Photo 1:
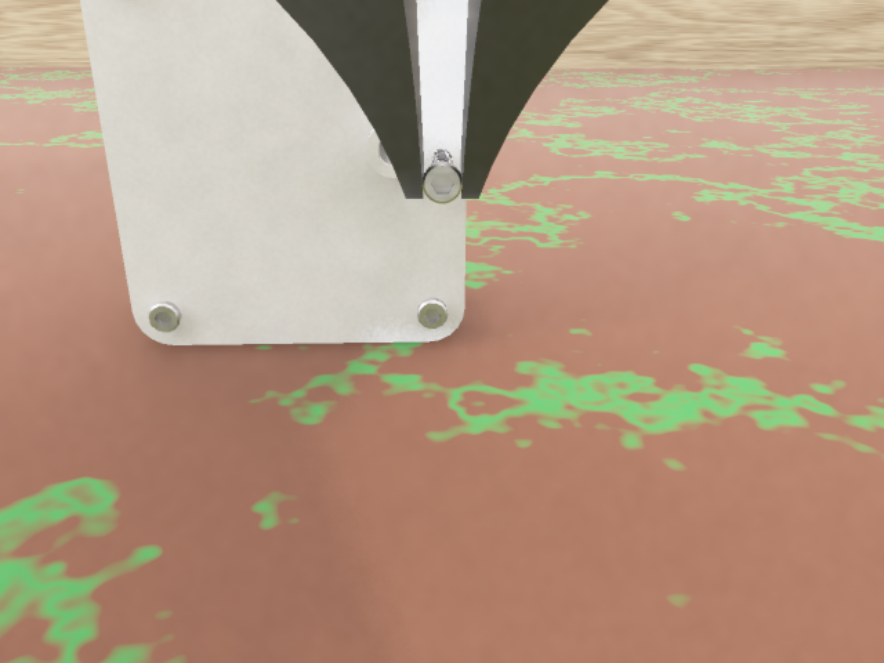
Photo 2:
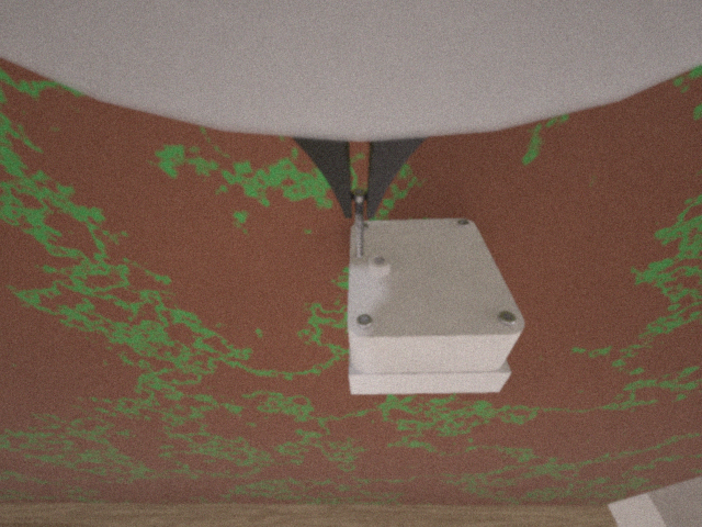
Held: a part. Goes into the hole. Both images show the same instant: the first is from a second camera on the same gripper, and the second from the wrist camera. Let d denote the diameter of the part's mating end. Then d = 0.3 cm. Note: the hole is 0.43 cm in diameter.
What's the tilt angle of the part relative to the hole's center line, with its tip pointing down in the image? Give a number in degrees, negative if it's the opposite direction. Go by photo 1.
+3.8
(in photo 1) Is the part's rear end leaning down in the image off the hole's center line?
No
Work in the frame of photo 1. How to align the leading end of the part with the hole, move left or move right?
Left
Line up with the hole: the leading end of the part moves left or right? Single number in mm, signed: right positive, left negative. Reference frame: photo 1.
-7
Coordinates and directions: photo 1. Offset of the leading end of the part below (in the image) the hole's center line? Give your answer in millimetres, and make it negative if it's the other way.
+1
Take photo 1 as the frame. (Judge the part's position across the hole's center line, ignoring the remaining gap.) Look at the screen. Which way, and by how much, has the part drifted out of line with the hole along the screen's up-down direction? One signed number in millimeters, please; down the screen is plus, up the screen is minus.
+1 mm
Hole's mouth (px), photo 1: (393, 150)
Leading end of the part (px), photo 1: (442, 158)
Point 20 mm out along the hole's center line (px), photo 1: (389, 177)
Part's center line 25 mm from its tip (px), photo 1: (442, 181)
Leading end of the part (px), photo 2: (359, 255)
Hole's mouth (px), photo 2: (379, 259)
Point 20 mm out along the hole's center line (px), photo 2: (379, 213)
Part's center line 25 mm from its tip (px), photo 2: (359, 196)
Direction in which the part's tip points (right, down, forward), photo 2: [0.00, 0.69, 0.72]
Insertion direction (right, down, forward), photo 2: [0.04, 0.73, 0.68]
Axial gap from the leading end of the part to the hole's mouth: 2 mm
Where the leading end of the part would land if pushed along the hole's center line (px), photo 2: (359, 258)
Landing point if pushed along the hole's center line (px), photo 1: (441, 156)
